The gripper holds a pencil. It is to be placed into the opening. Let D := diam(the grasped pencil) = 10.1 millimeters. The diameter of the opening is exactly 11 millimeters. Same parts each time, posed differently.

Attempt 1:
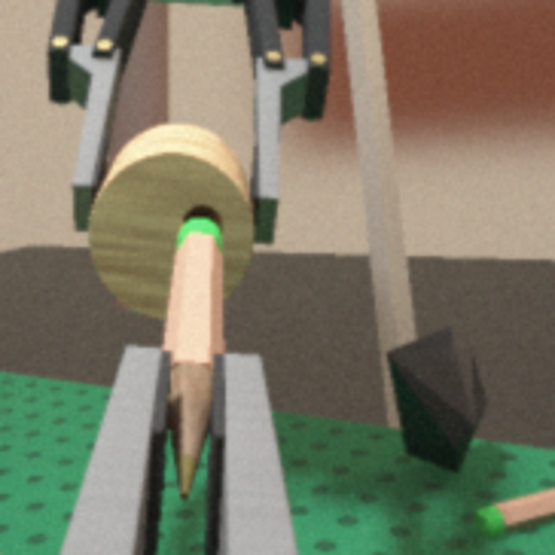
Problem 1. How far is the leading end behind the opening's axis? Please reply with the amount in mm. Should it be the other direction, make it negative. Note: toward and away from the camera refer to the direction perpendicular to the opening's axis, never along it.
-6
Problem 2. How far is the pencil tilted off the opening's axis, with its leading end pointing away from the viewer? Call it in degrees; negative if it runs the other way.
0
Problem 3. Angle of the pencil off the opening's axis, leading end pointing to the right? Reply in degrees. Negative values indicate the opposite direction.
0
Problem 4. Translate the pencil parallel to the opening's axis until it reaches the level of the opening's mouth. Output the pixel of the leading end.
(202, 204)

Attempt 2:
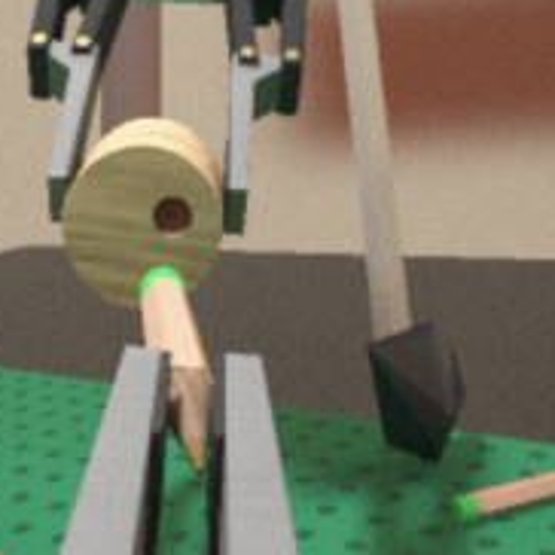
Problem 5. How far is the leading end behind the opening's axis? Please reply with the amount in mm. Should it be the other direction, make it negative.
6
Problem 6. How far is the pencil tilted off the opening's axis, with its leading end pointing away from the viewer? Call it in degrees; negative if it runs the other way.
10
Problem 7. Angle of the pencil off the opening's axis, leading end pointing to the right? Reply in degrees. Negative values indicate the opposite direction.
-5
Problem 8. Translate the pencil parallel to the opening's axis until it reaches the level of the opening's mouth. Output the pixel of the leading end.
(170, 238)

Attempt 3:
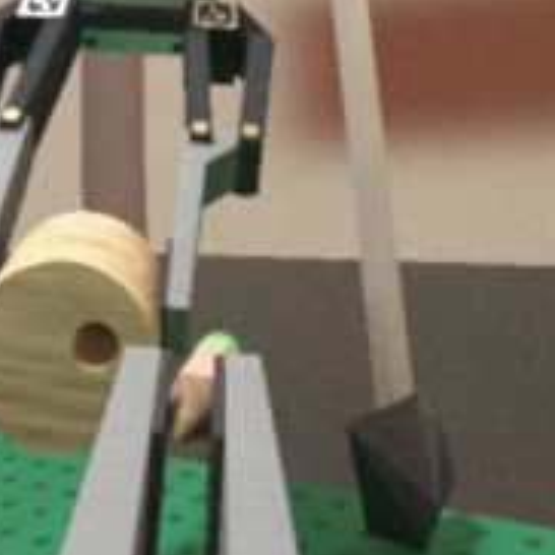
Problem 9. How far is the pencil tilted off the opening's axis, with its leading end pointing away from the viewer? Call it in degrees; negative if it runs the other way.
19
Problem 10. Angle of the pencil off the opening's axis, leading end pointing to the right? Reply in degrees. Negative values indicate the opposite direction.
6
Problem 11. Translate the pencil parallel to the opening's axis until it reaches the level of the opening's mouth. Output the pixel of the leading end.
(218, 354)

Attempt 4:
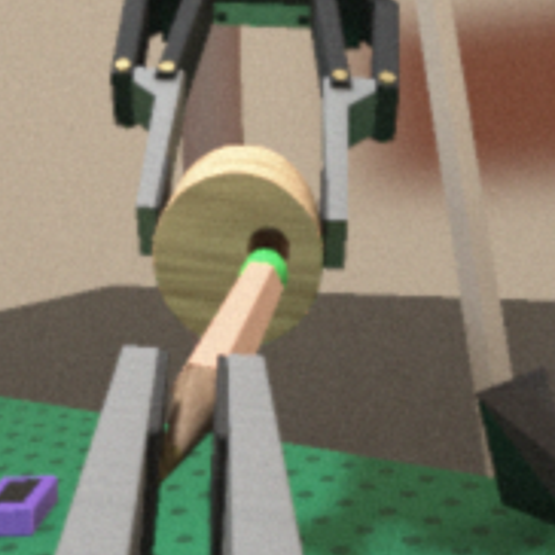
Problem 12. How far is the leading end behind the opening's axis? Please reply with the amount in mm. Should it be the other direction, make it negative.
-2
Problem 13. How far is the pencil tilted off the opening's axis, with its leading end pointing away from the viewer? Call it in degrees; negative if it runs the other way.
2
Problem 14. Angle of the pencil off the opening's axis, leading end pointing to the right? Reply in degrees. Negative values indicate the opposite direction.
7
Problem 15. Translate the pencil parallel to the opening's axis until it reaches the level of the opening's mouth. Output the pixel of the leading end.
(269, 242)

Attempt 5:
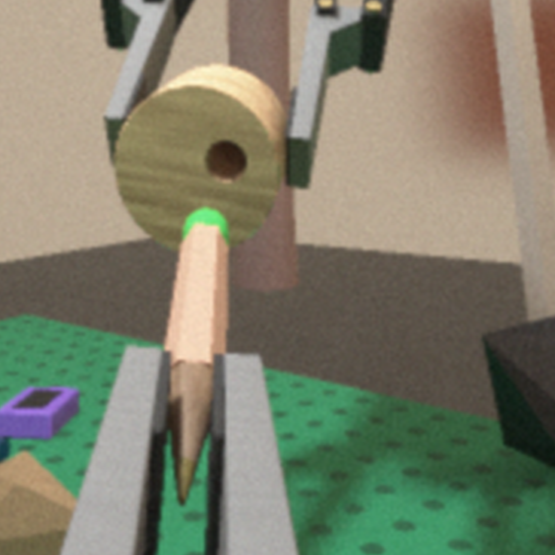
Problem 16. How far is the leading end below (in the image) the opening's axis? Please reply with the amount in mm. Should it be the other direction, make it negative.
10
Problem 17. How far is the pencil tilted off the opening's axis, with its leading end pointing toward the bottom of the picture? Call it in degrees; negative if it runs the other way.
-2
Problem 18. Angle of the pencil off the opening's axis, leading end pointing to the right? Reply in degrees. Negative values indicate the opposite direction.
-9
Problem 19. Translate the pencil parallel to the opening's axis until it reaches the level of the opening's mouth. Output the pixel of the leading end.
(223, 200)

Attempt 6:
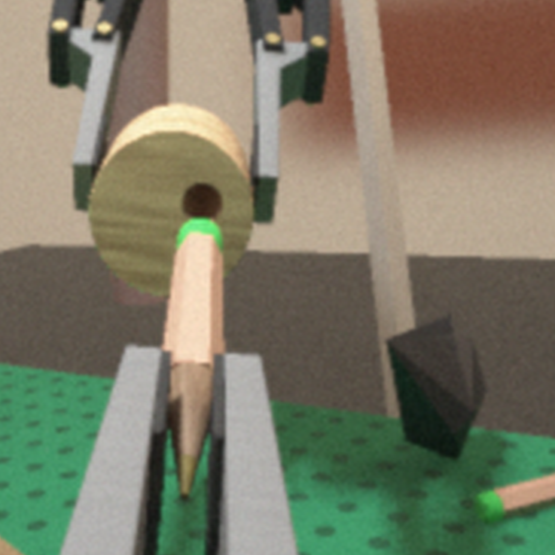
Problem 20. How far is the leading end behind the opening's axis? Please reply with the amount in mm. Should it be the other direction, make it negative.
0
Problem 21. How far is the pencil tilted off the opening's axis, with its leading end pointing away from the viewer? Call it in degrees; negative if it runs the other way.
0
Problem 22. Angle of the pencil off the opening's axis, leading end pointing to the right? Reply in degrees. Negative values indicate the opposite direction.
0
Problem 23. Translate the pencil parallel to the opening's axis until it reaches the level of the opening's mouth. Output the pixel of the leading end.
(202, 203)

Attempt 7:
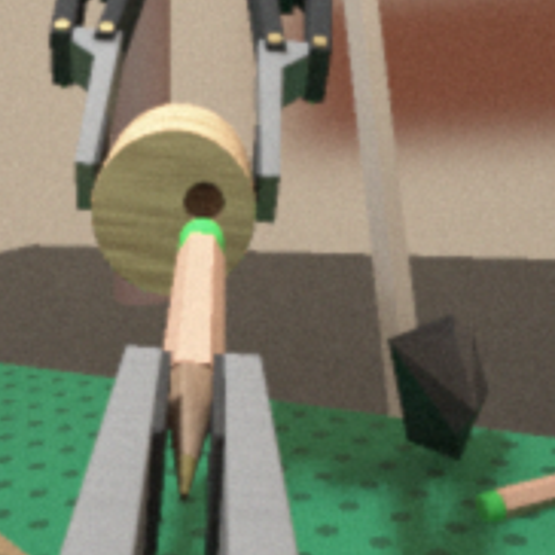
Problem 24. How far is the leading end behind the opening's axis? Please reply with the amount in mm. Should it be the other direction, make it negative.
0
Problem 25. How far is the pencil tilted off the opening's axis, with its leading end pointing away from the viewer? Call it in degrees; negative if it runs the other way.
0
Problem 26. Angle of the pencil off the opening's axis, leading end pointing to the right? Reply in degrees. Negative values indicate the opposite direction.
0
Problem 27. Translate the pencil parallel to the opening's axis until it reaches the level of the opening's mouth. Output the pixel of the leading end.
(204, 203)

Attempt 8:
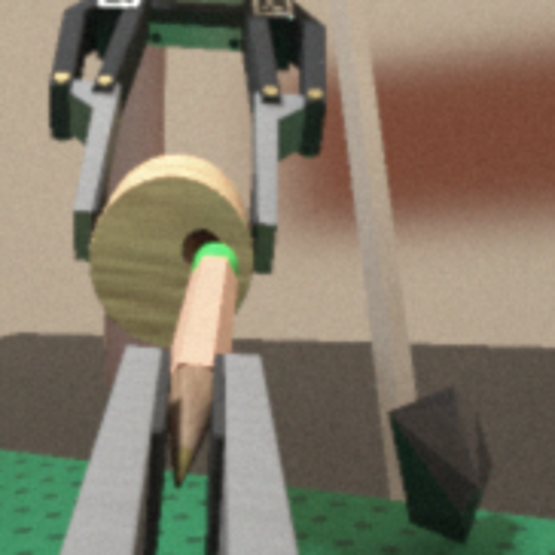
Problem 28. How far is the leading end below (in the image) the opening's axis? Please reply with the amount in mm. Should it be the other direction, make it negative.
-4
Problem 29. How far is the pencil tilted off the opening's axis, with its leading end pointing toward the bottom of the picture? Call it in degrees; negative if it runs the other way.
-1
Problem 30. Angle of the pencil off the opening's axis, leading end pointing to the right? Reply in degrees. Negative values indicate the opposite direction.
3
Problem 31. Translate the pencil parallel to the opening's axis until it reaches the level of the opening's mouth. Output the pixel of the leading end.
(216, 232)
